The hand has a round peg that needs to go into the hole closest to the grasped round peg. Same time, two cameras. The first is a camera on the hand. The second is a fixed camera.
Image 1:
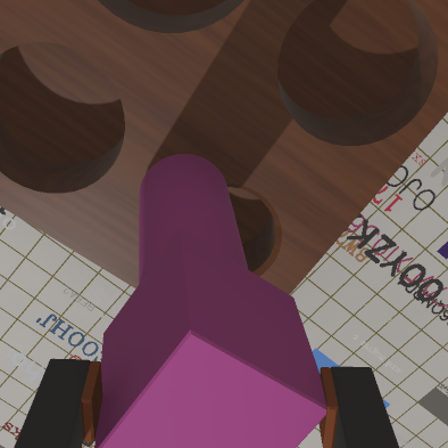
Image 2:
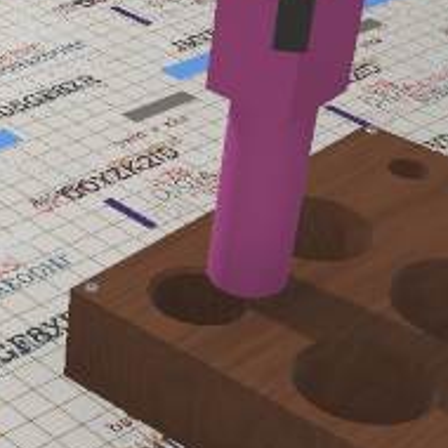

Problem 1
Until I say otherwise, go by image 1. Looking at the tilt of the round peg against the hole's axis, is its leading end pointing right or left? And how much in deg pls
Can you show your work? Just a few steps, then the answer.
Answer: Leading end at [183, 196]
50 mm back along its center line: [192, 265]
If it were straight, that would be at [175, 265]
The difference has a component of 16.4 px right
At about 3.66 px/mm, that's 16.4 / 3.66 = 4.5 mm
Its back end leans asin(4.5 / 50) = 5° that way, so its leading end points left
Answer: left, 5°
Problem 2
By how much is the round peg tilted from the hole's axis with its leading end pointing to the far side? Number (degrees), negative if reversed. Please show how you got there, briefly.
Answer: Leading end at [183, 196]
50 mm back along its center line: [192, 265]
If it were straight, that would be at [175, 265]
The difference has a component of 1.2 px to the near side
At about 3.28 px/mm, that's 1.2 / 3.28 = 0.4 mm
Its back end leans asin(0.4 / 50) = 0° that way
Answer: 0
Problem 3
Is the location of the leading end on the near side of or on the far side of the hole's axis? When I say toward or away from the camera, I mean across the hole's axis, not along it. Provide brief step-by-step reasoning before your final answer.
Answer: Image 1: leading end at [183, 196], hole at [225, 237]
Image 2: leading end at [247, 272], hole at [200, 295]
Let g be the gap along the axis, d the offset away from image 1's camera, and s the offset to the right in image 1
s ≈ -14.5 mm
In image 1 it looks -13.2 mm out along the axis: 0.42 g + 0.91 d + 0.06 s = -13.2
In image 2 it looks 10.2 mm out along the axis: 0.84 g + 0.02 d - 0.55 s = 10.2
Solving: g = 3.0 mm, d = -14.9 mm
Answer: near side
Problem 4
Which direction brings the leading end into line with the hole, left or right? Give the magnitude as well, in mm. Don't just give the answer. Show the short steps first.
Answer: Leading end at [183, 196], hole at [225, 237]
Gap along the axis ≈ 3.0 mm
Pushed straight in, it lands at [184, 193]
Its miss has a component of 43.2 px left
Scale that way ≈ 2.98 px/mm
Offset = 43.2 / 2.98 = 14.5 mm
Answer: right, 14.5 mm
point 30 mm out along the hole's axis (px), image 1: [225, 278]
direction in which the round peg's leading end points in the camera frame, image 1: [-0.07, -0.50, 0.87]
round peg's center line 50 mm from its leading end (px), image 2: [265, 157]
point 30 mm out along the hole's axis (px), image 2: [210, 223]
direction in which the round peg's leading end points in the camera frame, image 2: [-0.01, 0.77, 0.63]
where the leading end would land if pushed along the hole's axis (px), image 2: [246, 279]
